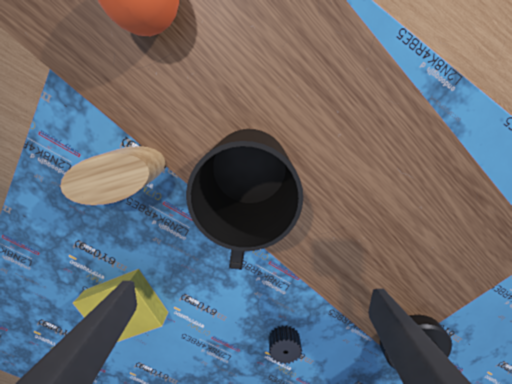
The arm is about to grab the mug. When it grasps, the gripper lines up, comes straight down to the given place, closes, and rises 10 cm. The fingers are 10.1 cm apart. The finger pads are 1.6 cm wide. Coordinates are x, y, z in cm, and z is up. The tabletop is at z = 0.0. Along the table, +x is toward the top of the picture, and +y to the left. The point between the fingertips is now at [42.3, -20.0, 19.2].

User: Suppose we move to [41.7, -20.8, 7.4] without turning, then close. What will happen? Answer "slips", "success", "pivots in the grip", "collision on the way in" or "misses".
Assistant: collision on the way in

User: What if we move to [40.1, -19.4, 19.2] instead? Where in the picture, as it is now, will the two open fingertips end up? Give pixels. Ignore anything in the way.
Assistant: [131, 332] and [351, 339]

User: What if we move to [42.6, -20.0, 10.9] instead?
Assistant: [186, 211] and [324, 216]

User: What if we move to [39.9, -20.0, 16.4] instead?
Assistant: [164, 293] and [343, 299]

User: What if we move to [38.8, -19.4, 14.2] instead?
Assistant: [170, 285] and [323, 289]

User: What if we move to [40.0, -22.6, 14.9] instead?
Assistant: [216, 276] and [379, 282]

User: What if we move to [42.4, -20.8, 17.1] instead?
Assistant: [170, 263] and [369, 269]

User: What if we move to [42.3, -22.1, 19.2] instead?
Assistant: [186, 294] and [421, 301]

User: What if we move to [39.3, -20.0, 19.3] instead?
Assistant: [144, 349] and [362, 356]
